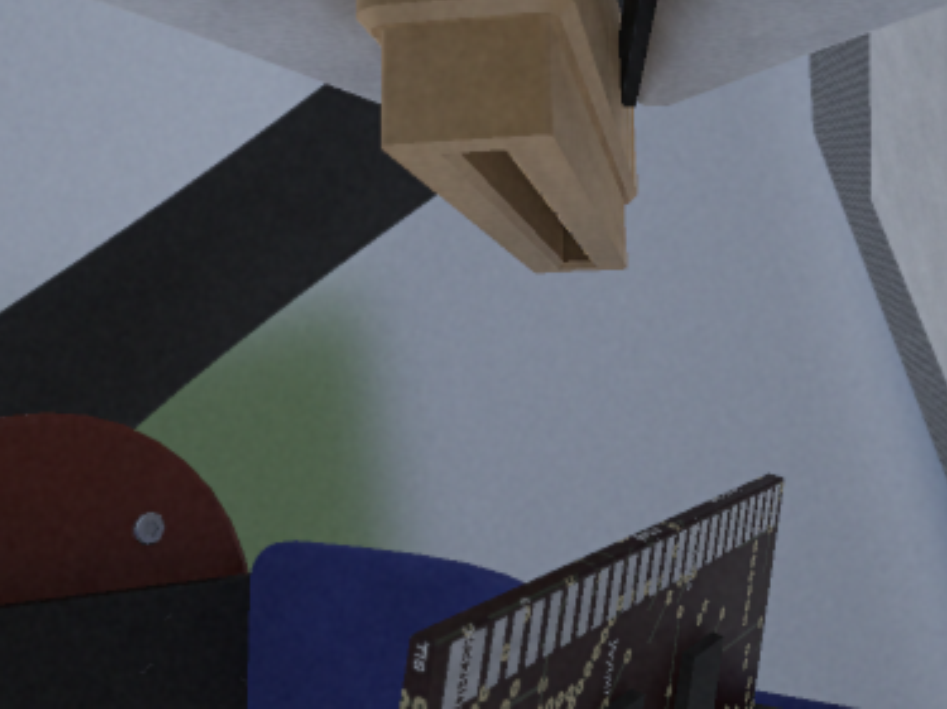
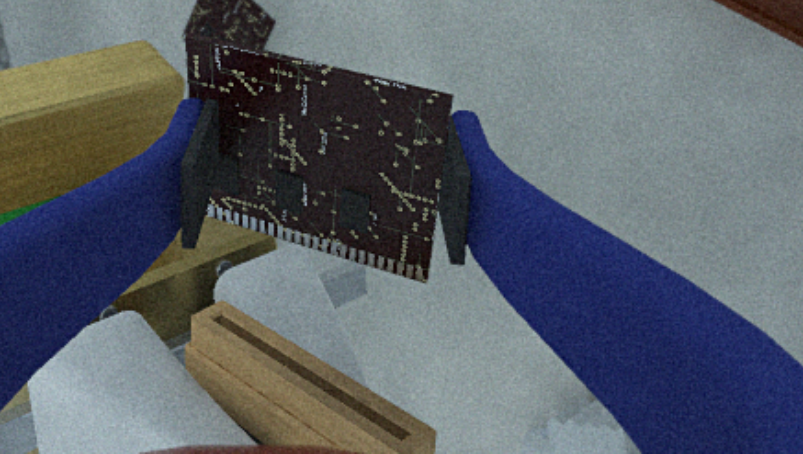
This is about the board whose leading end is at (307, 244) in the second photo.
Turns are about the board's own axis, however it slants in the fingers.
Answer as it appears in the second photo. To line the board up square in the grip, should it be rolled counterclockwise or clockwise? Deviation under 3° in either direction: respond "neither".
counterclockwise
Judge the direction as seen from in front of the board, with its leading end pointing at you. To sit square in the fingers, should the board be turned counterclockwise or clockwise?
clockwise
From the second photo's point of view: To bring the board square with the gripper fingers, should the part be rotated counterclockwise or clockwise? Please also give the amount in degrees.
18° counterclockwise
